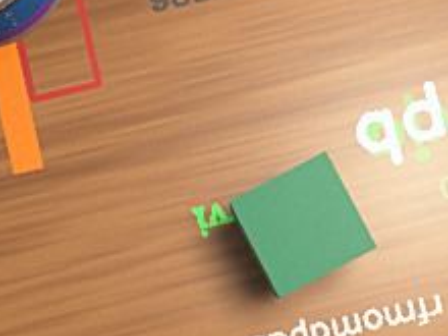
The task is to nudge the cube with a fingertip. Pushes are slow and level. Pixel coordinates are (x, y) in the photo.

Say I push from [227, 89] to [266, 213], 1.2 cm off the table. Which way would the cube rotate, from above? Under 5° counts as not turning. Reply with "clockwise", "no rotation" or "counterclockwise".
counterclockwise
